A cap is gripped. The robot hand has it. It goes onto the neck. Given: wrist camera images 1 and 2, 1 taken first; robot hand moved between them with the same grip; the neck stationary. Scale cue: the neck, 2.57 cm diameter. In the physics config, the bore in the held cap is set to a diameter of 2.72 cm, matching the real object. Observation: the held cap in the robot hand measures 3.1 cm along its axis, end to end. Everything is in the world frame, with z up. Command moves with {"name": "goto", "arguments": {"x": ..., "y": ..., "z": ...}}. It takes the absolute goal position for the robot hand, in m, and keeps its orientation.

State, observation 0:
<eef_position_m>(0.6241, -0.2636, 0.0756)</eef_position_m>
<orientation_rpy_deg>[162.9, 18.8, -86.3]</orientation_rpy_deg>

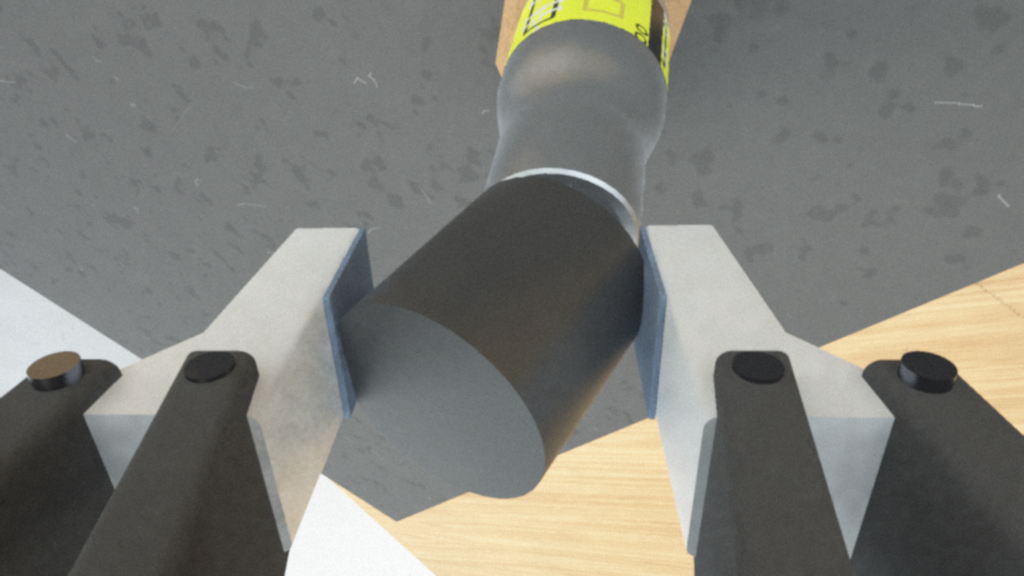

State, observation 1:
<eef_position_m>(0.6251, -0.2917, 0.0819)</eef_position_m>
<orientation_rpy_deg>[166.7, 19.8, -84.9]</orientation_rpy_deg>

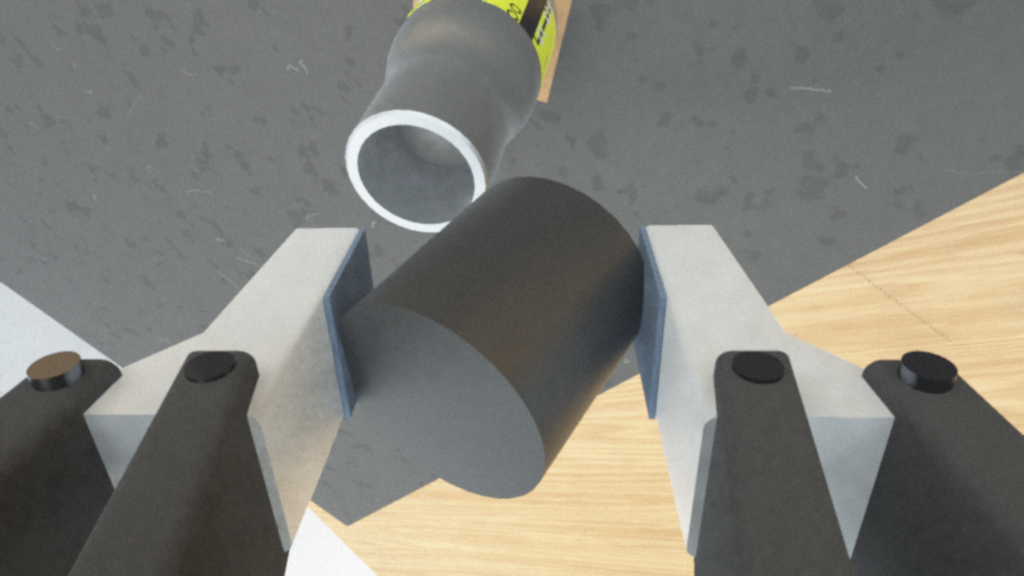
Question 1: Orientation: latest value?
[166.7, 19.8, -84.9]
